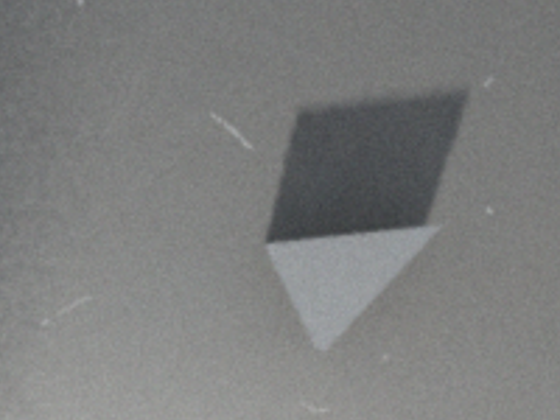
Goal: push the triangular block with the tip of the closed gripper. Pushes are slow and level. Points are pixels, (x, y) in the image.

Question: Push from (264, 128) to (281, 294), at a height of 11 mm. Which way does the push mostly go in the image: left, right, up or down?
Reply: down

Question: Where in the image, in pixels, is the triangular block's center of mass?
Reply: (339, 273)

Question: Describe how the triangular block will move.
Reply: It slides, and turns counterclockwise by about 40° (seen from above).
